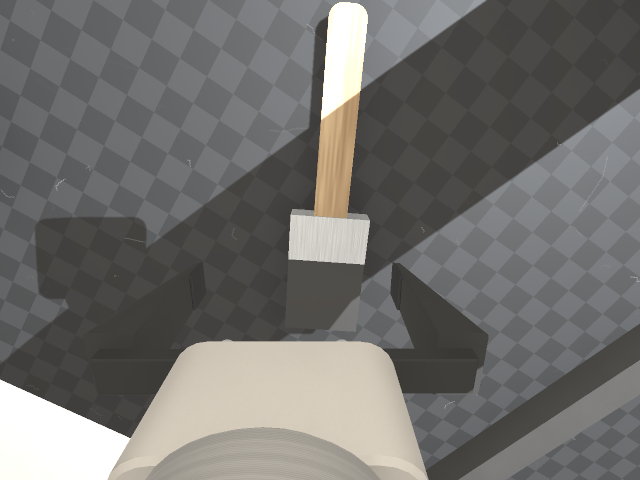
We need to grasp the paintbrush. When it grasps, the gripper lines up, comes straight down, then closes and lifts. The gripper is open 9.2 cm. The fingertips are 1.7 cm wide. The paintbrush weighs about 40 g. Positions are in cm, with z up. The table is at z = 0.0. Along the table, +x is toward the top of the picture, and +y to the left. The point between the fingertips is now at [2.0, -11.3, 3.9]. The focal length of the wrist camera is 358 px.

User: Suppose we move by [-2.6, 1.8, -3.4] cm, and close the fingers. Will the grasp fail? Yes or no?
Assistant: Yes

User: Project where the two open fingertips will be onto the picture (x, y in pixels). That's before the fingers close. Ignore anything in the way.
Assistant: [196, 294] and [347, 294]

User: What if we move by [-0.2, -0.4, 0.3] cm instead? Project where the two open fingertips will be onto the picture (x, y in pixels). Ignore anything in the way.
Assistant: [212, 283] and [400, 283]

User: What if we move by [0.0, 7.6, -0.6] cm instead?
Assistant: [58, 273] and [240, 273]

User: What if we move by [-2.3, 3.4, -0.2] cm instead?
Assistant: [145, 316] and [322, 316]

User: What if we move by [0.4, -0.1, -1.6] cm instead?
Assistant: [215, 258] and [387, 258]

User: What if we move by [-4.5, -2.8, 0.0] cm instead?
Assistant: [266, 354] and [438, 354]

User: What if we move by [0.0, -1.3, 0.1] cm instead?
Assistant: [231, 277] and [418, 277]

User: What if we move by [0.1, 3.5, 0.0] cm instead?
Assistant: [132, 276] and [319, 276]
